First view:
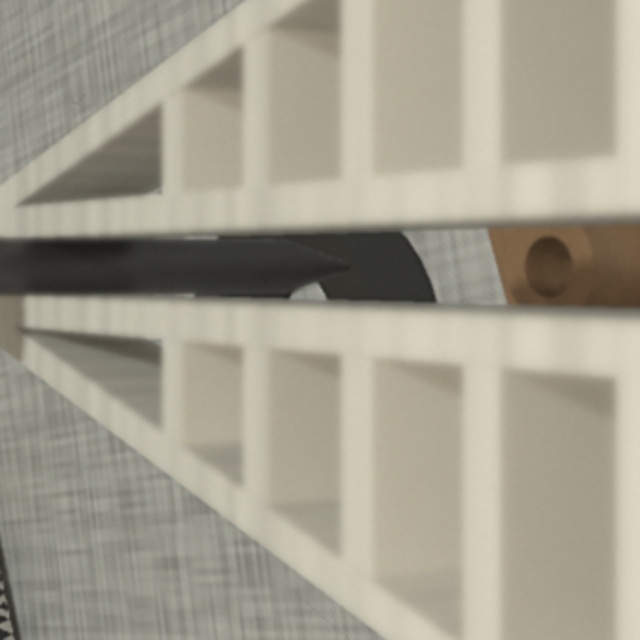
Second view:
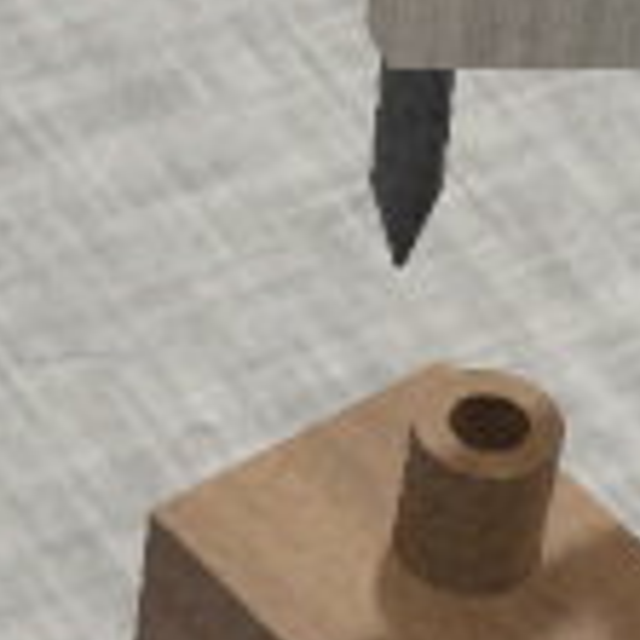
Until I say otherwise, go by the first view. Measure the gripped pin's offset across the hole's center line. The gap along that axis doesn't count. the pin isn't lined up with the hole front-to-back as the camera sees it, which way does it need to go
forward, toward the camera
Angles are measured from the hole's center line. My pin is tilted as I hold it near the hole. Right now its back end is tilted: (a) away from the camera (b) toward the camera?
a
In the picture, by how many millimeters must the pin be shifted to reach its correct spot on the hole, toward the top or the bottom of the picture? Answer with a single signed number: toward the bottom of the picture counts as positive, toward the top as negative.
+0.6 mm
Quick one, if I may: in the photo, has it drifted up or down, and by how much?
Up, 0.6 mm
